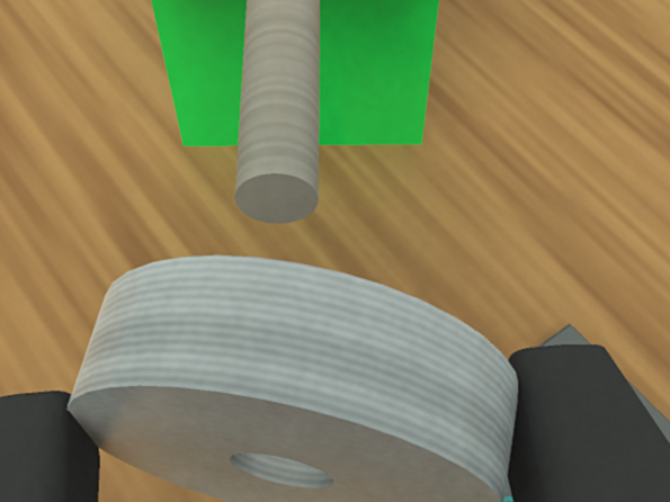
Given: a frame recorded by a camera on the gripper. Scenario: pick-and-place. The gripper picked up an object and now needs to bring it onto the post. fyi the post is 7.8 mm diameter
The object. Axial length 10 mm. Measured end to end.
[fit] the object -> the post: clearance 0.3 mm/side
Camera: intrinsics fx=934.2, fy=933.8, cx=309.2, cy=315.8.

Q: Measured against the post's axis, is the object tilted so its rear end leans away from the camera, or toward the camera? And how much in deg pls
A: away, 6°
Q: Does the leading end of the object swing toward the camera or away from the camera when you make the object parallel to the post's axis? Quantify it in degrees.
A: away, 6°
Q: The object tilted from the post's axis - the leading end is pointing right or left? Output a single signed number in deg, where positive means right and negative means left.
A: 12
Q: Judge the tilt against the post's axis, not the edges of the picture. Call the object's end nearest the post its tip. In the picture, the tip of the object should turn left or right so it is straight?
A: left
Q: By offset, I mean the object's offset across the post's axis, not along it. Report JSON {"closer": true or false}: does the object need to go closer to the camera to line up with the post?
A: {"closer": false}
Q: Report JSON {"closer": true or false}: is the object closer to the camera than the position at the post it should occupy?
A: {"closer": true}
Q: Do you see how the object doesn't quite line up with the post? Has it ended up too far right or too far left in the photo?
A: It's ended up too far right.
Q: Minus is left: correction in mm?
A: -3 mm
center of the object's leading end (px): (308, 357)
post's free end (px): (276, 199)
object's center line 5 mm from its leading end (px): (295, 413)
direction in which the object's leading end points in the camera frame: [0.22, -0.89, 0.39]
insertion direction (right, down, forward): [0.01, -0.87, 0.49]
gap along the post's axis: 17 mm
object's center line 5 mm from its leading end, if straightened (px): (307, 412)
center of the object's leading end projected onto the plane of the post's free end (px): (310, 190)
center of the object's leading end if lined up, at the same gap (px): (270, 365)
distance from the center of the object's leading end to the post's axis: 4 mm
